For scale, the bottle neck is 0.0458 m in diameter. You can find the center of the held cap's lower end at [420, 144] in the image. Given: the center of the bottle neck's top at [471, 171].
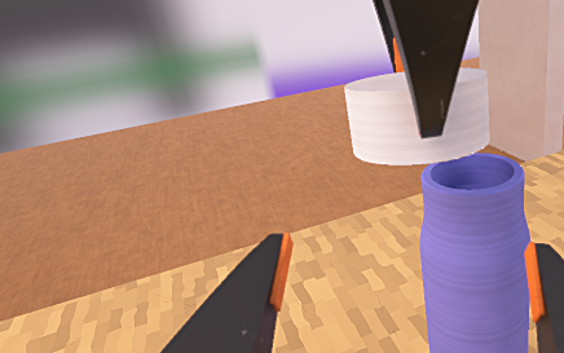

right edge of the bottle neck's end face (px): [521, 168]
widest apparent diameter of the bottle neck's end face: 99 px
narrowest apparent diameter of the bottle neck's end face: 40 px
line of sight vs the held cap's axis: 75 deg
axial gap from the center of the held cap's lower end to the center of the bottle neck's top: 26 mm
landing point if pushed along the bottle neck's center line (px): [426, 206]

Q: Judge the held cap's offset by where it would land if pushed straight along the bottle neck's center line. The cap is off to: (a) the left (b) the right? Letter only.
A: a

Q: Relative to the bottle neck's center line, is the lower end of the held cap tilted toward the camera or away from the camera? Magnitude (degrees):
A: toward, 5 deg

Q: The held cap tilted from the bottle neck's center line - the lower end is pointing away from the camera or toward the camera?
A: toward

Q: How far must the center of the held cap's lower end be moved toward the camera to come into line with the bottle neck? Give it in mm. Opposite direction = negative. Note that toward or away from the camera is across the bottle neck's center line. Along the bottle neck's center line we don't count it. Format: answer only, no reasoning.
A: -31

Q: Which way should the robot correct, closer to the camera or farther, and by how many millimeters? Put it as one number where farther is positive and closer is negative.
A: +31 mm
